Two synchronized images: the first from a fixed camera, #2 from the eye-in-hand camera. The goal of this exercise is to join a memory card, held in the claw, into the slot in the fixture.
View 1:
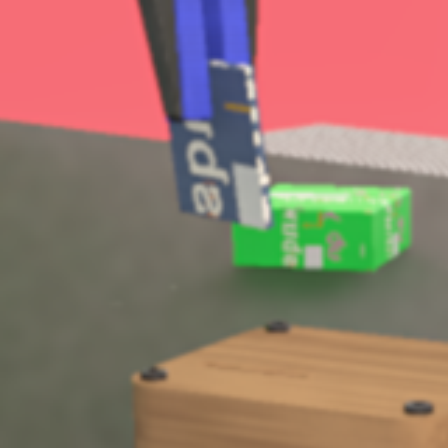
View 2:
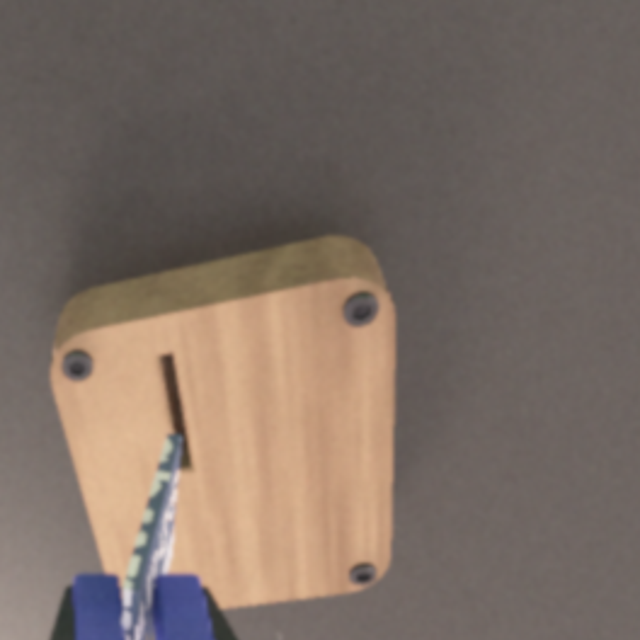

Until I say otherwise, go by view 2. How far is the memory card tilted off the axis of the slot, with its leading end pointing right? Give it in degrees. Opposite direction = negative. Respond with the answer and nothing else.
11

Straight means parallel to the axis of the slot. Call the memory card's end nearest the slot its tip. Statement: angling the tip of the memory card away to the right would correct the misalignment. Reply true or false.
false

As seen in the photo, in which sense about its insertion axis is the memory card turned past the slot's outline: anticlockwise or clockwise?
clockwise

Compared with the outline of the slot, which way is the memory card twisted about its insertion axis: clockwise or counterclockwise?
It's twisted clockwise.

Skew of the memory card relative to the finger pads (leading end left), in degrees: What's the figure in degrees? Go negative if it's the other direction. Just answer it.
-14

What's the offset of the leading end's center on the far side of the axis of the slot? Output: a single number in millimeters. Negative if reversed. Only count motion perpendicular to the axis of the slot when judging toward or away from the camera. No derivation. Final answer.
-4.9

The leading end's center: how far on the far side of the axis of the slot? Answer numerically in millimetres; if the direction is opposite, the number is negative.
-4.9

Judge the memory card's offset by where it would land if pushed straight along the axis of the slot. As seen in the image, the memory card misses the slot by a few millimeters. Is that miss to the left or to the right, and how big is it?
To the left, 1.6 mm

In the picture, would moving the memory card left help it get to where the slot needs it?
No

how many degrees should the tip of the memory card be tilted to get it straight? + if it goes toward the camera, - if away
-2°

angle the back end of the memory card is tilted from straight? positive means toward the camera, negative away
-2°

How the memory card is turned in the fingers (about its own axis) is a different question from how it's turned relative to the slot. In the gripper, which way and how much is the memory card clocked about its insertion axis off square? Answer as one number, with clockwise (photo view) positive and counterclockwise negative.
-2°

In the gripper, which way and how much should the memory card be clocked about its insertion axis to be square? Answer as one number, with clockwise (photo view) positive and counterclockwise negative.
2°
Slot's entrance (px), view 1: (254, 369)
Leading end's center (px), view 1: (226, 219)
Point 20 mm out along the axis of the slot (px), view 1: (252, 270)
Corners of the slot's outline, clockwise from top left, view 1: (200, 364), (206, 361), (310, 374), (304, 377)
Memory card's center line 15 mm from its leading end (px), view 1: (216, 146)
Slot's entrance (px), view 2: (177, 416)
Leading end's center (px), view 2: (169, 497)
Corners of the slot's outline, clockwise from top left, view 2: (159, 357), (173, 354), (193, 469), (180, 471)
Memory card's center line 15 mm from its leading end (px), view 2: (152, 564)
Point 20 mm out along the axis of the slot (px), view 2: (179, 483)
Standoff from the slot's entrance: 30.0 mm
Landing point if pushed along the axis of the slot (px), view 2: (167, 392)
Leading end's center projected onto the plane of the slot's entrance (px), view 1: (230, 367)
